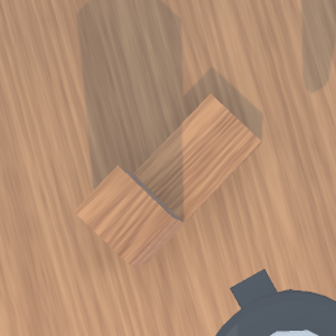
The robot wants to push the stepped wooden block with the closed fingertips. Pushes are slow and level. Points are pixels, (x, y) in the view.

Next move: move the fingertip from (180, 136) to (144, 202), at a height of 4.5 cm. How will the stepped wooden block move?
It slides along with almost no turn.
